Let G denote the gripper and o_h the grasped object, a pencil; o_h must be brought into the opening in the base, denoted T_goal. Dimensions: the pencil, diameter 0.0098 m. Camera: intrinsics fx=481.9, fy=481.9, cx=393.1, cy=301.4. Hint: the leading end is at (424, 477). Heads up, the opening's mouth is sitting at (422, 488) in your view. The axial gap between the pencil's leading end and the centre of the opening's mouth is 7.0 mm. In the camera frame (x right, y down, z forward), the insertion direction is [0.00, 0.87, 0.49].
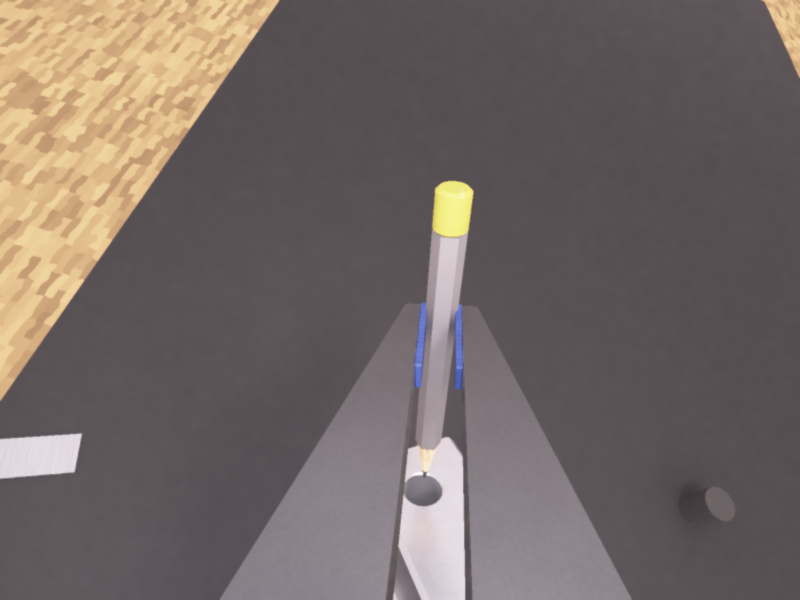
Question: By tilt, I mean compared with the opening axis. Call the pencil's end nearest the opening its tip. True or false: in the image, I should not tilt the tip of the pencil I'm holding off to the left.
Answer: True

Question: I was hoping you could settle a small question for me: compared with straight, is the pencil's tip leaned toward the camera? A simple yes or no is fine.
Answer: No

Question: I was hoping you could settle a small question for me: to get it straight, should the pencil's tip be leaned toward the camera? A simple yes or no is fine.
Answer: Yes

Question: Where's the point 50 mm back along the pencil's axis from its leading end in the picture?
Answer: (433, 392)

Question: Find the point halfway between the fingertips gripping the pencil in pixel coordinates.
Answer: (440, 313)

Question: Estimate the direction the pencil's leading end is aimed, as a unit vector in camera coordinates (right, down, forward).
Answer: [-0.02, 0.81, 0.59]

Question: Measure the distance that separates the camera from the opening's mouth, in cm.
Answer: 21.8 cm

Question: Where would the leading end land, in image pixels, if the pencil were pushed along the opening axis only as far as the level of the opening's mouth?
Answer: (423, 488)

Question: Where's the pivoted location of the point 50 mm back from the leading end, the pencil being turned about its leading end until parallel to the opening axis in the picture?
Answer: (428, 381)
